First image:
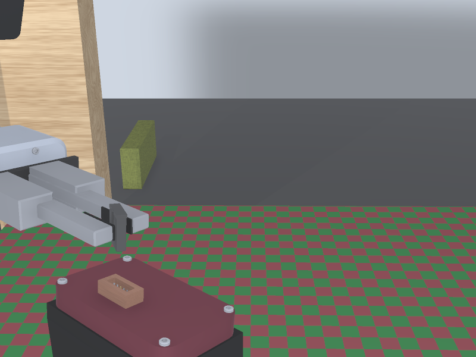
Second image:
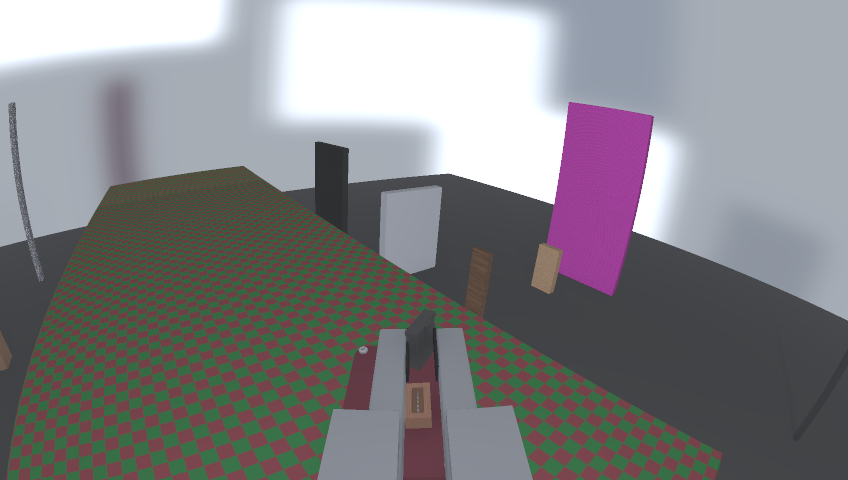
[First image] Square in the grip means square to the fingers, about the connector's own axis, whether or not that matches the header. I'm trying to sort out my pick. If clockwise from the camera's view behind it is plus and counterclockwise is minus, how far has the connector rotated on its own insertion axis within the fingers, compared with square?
26.7°

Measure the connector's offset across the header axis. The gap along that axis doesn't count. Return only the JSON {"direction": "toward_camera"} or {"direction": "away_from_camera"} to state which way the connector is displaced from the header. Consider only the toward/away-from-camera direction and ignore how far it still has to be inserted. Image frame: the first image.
{"direction": "toward_camera"}

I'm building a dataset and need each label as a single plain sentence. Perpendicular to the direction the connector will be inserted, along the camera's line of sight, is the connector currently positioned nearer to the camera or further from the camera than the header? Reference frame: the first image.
It is positioned nearer to the camera.

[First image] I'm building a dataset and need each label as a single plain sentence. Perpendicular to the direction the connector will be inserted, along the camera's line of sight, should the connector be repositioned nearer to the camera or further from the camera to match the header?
It should be repositioned further from the camera.

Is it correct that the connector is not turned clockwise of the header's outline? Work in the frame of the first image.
No

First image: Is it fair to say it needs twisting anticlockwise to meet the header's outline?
Yes

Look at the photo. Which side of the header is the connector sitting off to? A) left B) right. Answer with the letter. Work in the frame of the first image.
A
